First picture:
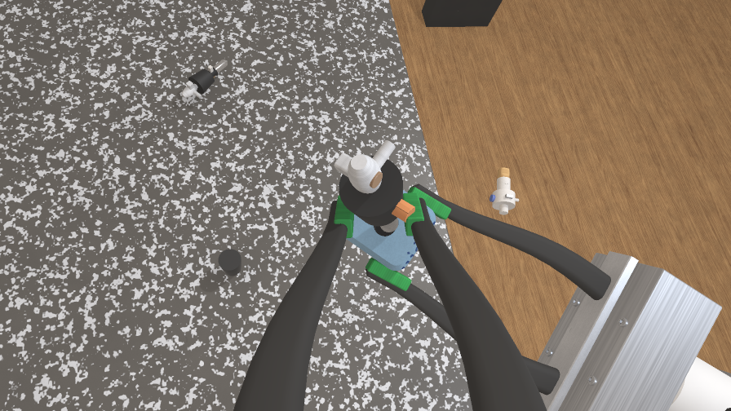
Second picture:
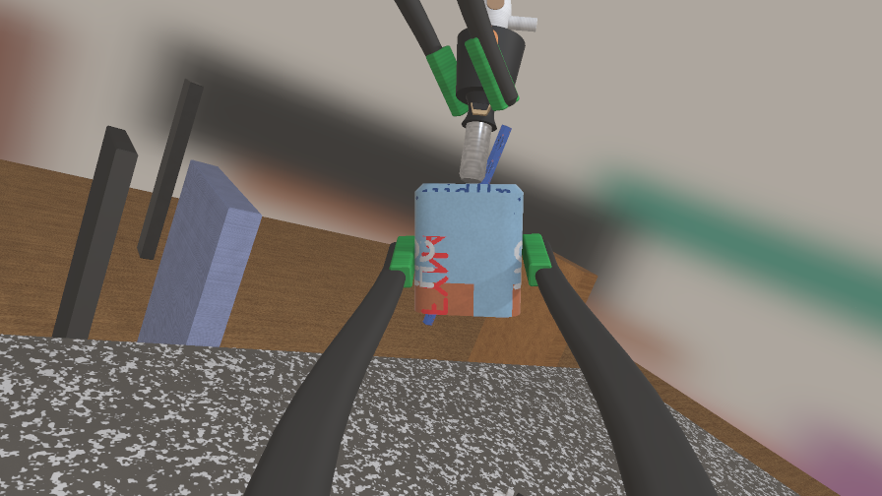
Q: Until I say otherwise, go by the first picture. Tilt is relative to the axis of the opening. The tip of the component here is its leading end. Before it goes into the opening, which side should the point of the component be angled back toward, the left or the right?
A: It should be angled back toward the left.
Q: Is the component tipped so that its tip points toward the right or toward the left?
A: Its tip points toward the right.
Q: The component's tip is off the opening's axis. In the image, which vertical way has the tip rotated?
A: Down
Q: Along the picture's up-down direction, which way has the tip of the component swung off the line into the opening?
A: Downward
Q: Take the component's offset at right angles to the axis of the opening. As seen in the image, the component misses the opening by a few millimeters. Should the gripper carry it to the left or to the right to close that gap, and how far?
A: To the left, 2.2 mm
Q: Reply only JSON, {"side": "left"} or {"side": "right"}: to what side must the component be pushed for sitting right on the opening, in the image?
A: {"side": "left"}
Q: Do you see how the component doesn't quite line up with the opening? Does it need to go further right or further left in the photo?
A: It needs to go further left.
